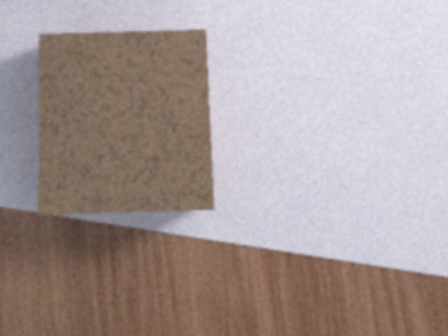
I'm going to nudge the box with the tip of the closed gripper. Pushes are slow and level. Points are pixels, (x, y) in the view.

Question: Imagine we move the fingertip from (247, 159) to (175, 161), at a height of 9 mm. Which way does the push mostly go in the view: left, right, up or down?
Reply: left

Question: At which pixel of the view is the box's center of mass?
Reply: (125, 120)

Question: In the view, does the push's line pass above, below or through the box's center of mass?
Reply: Below it

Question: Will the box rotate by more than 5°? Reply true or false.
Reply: true
